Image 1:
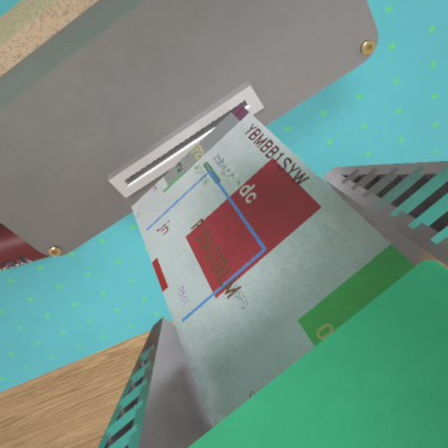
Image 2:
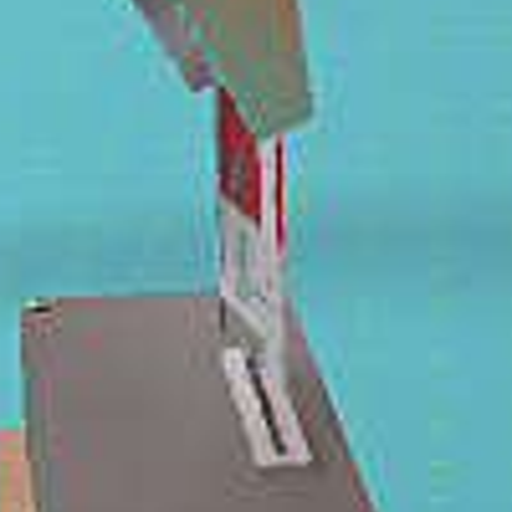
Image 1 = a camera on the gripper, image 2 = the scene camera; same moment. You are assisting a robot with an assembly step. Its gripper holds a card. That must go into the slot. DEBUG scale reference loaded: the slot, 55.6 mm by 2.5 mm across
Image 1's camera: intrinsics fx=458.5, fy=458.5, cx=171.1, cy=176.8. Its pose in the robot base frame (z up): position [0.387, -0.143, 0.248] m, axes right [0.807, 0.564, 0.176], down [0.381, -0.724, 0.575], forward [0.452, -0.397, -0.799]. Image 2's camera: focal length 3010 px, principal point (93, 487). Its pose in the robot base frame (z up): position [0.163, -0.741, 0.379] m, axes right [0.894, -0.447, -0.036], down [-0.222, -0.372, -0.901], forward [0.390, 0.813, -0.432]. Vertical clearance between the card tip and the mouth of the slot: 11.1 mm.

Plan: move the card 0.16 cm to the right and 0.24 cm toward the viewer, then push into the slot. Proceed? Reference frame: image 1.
No. That move goes the wrong way. Tilt the card's back end 7° to the left and 2° away from the viewer, pivoting on its tip. Turn it 7° clockwise, as seen from its back end. Shift the card 0.16 cm to the right and 0.24 cm away from the viewer. Then push it straight in.
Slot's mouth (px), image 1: (184, 144)
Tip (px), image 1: (184, 157)
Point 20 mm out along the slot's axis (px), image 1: (196, 174)
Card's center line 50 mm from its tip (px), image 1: (240, 243)
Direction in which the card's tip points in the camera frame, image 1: [-0.28, -0.50, 0.82]
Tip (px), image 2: (253, 360)
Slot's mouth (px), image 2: (265, 403)
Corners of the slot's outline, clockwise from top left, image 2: (243, 355), (254, 355), (289, 454), (277, 455)
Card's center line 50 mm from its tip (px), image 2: (245, 139)
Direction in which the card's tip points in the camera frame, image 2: [0.05, 0.95, 0.32]
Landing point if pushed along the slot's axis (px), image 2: (253, 405)
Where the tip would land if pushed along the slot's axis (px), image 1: (178, 141)
